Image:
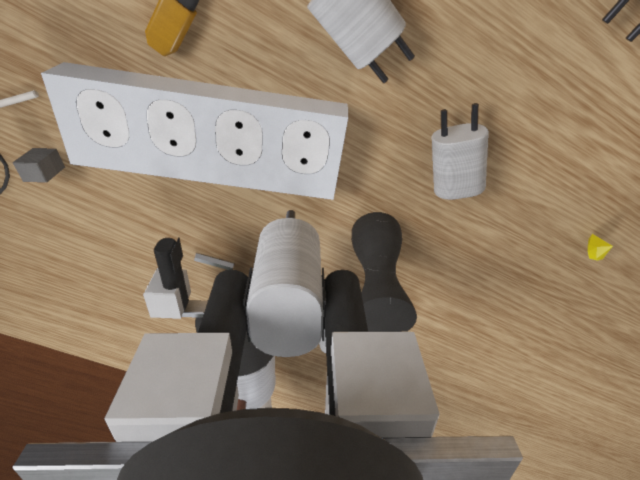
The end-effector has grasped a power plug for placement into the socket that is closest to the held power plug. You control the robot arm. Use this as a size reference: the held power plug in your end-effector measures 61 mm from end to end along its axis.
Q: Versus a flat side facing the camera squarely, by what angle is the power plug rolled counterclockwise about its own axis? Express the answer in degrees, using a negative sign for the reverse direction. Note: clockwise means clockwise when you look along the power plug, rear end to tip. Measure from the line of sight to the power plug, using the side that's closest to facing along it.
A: 4
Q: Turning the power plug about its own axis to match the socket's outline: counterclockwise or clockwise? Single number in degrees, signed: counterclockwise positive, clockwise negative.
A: -6
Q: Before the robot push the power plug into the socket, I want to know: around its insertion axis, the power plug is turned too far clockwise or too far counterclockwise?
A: Too far counterclockwise
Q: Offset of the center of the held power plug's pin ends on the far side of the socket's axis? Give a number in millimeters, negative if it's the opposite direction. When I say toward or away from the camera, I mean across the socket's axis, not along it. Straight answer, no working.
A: -0.2
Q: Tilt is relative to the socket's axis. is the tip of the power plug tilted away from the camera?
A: yes
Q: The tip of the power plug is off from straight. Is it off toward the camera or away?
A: away
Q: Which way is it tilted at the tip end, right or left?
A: left
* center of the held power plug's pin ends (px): [291, 230]
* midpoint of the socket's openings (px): [305, 148]
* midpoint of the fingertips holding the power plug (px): [287, 287]
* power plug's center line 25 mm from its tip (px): [289, 261]
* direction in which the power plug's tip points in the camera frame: [-0.03, -0.55, 0.83]
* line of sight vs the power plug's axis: 32 degrees
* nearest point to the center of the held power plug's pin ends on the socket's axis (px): [291, 230]
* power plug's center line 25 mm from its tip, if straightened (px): [285, 266]
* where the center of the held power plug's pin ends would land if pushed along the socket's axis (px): [305, 148]
